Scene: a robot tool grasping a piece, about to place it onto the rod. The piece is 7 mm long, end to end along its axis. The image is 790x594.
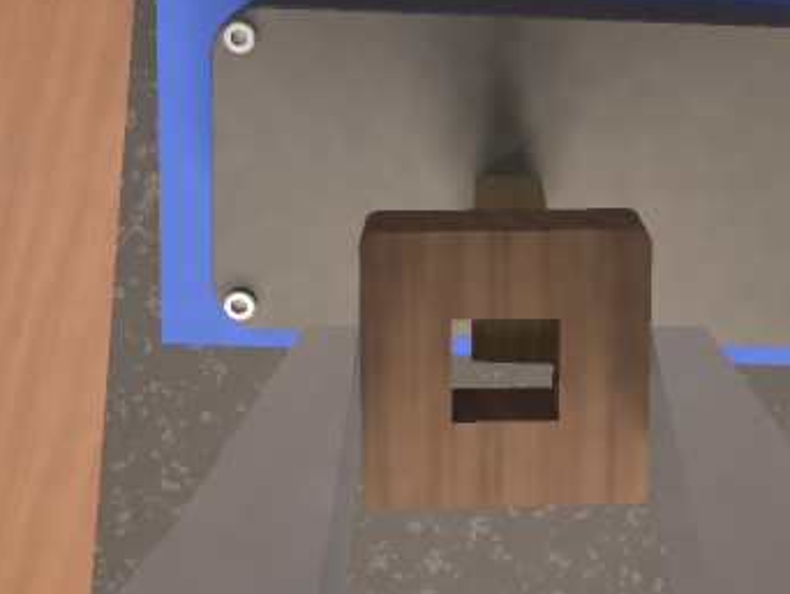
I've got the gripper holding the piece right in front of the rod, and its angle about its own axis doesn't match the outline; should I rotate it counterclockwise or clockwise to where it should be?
Rotate it 2.2° clockwise.

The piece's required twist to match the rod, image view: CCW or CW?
CW

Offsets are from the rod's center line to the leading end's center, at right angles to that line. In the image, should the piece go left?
No

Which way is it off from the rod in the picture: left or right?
Left

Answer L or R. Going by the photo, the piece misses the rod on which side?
L

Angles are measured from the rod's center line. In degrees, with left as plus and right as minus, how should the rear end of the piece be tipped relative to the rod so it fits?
+1.6°

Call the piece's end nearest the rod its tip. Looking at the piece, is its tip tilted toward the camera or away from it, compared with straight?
away

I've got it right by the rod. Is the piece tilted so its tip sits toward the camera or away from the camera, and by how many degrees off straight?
Tip away from the camera, 2.4°
